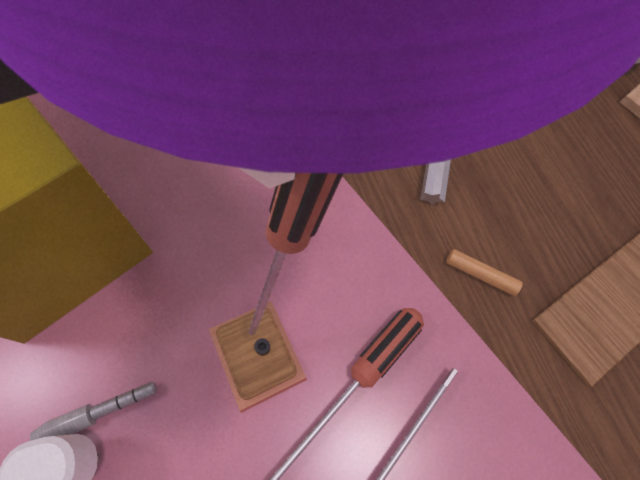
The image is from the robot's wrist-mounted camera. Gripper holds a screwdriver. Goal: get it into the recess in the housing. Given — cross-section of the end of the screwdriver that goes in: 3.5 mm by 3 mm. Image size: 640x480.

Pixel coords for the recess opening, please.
(262, 345)
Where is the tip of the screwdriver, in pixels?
(252, 332)
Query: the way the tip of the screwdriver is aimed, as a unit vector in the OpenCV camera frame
[-0.27, 0.55, 0.79]
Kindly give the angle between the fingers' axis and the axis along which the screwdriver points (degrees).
18 degrees
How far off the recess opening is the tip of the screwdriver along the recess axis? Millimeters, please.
Unclear from nearly end-on: about 8 to 30 mm. A side view would help.
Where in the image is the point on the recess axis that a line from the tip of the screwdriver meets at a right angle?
(258, 336)
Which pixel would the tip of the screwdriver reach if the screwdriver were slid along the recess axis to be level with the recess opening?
(256, 342)
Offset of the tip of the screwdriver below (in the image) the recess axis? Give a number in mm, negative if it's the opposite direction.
-1.8
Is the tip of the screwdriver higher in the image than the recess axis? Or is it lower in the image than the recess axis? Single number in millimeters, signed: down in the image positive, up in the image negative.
-1.8
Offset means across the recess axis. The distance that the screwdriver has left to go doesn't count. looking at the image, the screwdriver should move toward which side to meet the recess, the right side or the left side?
the right side
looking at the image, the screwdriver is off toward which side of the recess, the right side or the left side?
the left side
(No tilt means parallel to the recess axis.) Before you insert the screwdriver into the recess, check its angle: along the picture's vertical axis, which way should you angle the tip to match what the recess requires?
Up
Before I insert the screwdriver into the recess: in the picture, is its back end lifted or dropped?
Lifted
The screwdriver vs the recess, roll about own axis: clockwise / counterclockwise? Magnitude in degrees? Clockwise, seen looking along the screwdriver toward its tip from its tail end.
Can't tell exactly from this view: probably between 29 degrees clockwise and 4 degrees counterclockwise. A closer look or another angle would help.
